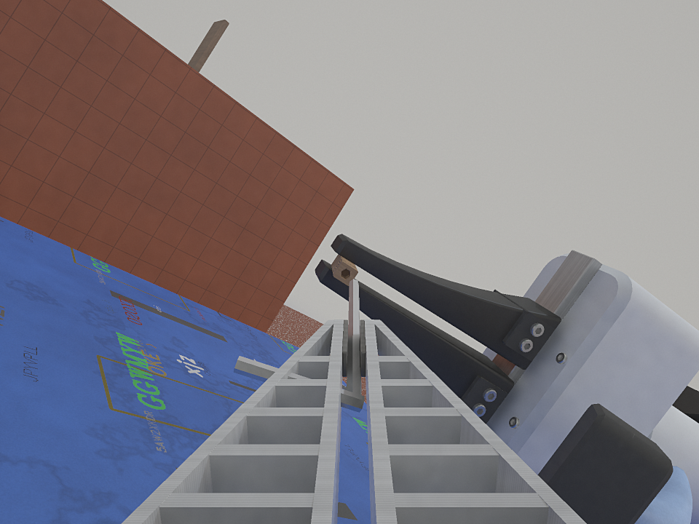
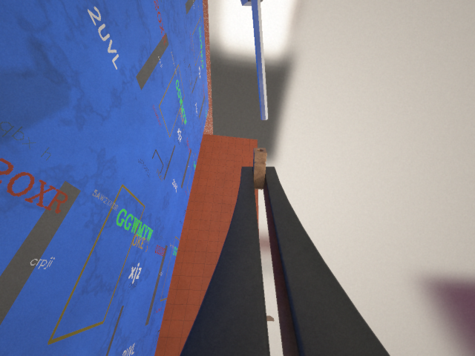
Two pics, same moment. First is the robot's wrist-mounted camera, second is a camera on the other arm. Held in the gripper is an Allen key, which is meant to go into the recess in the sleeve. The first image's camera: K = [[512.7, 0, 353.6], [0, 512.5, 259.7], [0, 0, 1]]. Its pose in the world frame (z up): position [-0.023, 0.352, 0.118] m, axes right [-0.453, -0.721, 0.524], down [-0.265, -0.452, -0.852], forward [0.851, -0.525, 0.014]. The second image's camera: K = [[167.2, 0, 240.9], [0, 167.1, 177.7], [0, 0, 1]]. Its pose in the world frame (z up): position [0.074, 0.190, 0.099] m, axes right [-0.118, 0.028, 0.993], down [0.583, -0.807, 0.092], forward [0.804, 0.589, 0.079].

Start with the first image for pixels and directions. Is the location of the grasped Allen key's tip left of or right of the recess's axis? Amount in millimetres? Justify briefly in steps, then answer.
Tip at (354, 283), recess at (345, 274)
Gap along the axis ≈ 16.0 mm
Pushed straight in, it lands at (350, 273)
Its miss has a component of 4.9 px right
Scale that way ≈ 2.75 px/mm
Offset = 4.9 / 2.75 = 1.8 mm
Answer: 1.8 mm right
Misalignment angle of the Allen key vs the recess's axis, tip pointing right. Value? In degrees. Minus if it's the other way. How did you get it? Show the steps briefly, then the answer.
Tip at (354, 283)
50 mm back along its center line: (354, 354)
If it were straight, that would be at (370, 328)
The difference has a component of 15.7 px left
At about 4.18 px/mm, that's 15.7 / 4.18 = 3.8 mm
Its tail end leans asin(3.8 / 50) = 4° that way, so its tip points right
Answer: 4
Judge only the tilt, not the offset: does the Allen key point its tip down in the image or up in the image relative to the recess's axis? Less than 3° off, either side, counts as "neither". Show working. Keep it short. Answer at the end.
Tip at (354, 283)
50 mm back along its center line: (354, 354)
If it were straight, that would be at (370, 328)
The difference has a component of 25.7 px down in the image
At about 4.02 px/mm, that's 25.7 / 4.02 = 6.4 mm
Its tail end leans asin(6.4 / 50) = 7° that way, so its tip points up in the image
Answer: up
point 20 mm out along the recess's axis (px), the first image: (349, 286)
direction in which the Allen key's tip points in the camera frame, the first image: [0.00, -0.30, 0.96]
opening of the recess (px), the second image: (260, 150)
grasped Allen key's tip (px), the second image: (264, 119)
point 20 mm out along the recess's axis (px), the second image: (262, 110)
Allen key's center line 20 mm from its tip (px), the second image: (260, 69)
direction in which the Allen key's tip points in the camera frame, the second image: [0.15, 0.84, 0.52]
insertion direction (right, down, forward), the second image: [0.00, 0.85, 0.52]
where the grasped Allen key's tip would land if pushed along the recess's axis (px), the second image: (262, 151)
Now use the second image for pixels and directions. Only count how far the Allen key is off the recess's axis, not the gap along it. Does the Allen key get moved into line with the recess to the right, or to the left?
left
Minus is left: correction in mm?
-1.2 mm
